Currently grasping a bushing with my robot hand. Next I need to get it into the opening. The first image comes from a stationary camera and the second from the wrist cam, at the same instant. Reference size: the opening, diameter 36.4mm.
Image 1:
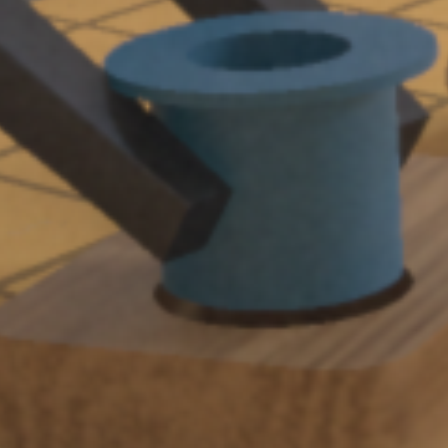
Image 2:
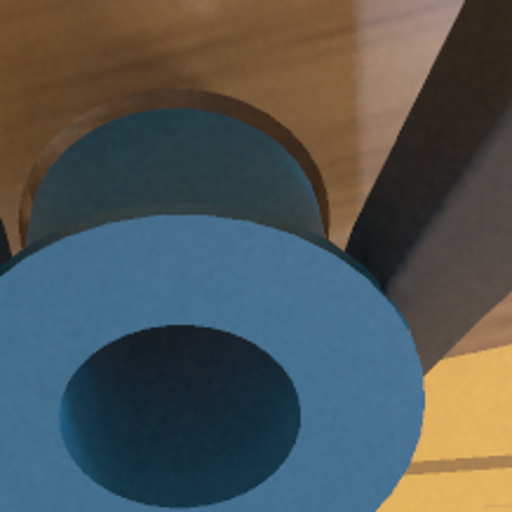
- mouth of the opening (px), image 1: (282, 286)
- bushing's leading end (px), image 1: (281, 271)
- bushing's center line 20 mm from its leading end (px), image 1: (273, 133)
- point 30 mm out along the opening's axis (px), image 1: (270, 78)
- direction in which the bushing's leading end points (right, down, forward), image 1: [0.09, 0.95, 0.30]
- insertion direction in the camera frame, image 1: [0.09, 0.95, 0.29]
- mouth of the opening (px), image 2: (174, 229)
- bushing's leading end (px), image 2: (174, 238)
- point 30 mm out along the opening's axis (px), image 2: (179, 393)
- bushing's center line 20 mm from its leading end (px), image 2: (177, 344)
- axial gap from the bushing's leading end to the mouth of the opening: 2.1 mm
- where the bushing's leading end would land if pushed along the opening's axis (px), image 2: (174, 229)
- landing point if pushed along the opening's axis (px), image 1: (282, 286)
